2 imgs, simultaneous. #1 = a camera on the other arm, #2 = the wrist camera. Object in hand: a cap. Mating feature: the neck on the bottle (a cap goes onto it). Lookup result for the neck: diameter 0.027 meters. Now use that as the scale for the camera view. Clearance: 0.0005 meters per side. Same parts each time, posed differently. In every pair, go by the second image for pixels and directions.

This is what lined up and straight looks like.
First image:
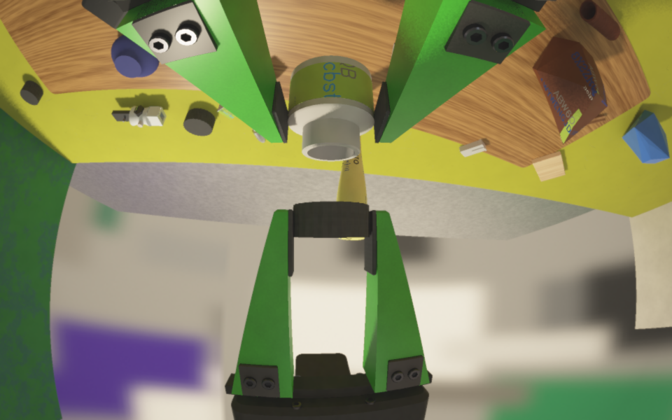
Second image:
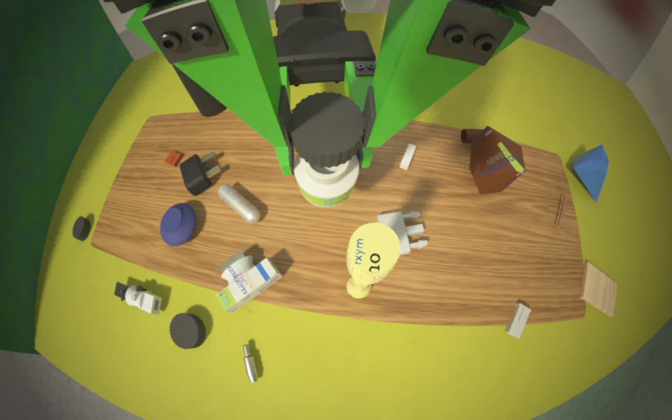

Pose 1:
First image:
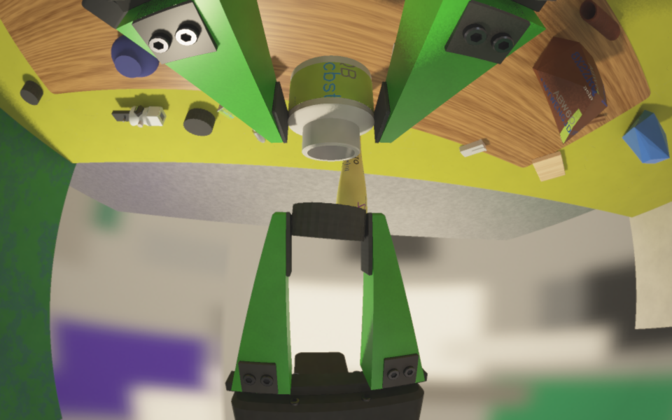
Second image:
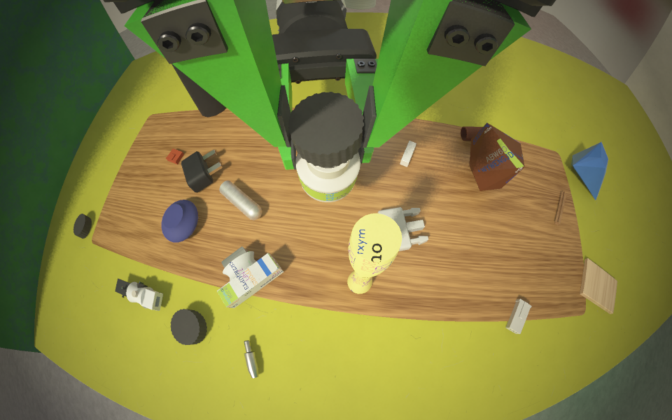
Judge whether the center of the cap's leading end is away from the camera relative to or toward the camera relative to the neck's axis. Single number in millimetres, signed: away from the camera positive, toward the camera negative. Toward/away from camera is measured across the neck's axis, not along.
-3.9
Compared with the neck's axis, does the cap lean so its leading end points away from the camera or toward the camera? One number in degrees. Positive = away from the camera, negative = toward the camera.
-1
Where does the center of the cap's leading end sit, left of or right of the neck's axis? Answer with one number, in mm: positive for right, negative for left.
-0.3
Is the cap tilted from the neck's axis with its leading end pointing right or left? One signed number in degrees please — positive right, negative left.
5

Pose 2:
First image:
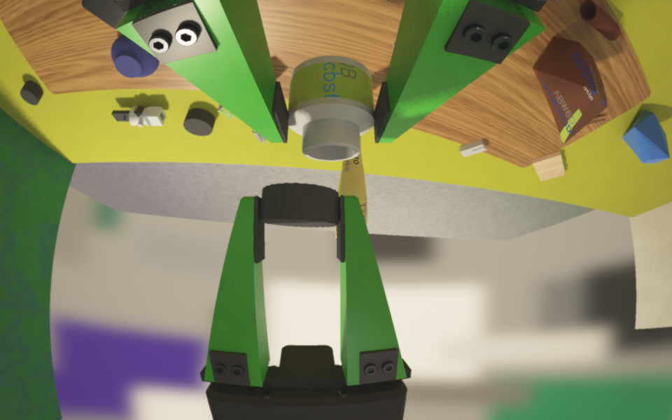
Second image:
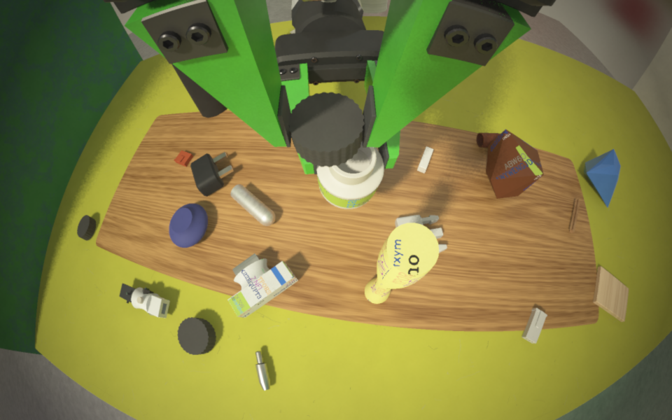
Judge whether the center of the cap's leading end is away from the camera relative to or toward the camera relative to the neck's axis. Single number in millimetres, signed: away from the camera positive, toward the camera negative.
0.0
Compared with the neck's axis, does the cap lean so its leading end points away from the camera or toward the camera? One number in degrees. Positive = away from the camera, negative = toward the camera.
-3
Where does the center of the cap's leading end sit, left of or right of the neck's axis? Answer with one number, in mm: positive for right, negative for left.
-13.7
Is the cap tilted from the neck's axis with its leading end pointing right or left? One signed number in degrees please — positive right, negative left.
3
